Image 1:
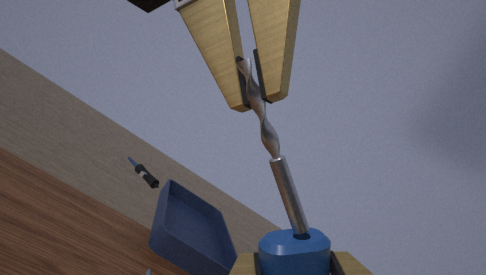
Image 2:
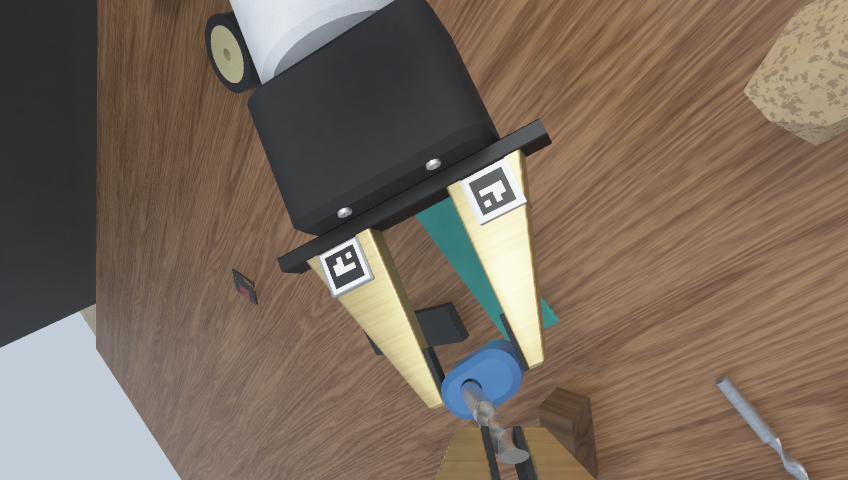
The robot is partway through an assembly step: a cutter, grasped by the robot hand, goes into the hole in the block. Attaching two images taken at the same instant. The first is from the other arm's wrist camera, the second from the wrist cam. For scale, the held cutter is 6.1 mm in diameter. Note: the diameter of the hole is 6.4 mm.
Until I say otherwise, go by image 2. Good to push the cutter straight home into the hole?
No. Swing the cutter's tail end 17° to the left and 5° toward the bottom of the picture, pivoting on its leading end. Then slide it straight in.
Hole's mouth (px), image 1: (301, 235)
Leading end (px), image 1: (301, 231)
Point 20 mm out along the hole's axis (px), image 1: (302, 184)
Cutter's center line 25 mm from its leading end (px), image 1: (280, 169)
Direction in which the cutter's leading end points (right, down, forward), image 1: [0.33, 0.94, 0.12]
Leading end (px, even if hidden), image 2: (470, 391)
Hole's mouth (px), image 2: (471, 389)
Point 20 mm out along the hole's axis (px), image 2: (458, 408)
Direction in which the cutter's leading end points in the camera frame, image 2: [-0.04, 0.06, 1.00]
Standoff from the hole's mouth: 2 mm
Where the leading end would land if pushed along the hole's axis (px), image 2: (471, 389)
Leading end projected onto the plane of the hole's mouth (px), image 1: (301, 235)

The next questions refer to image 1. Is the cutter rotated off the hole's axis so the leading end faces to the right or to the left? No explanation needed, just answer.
Right

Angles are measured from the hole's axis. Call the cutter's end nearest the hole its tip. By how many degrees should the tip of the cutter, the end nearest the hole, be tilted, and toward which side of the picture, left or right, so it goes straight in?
18° to the left
